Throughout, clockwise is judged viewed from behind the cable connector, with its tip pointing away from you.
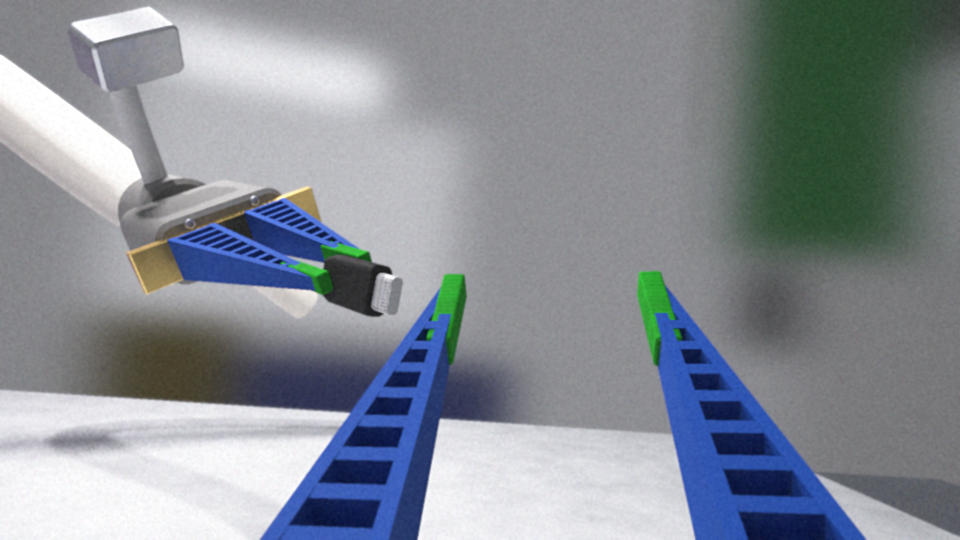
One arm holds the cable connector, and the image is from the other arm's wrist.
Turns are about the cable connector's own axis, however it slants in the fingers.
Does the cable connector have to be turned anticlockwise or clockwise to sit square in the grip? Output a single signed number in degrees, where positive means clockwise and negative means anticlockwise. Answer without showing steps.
30
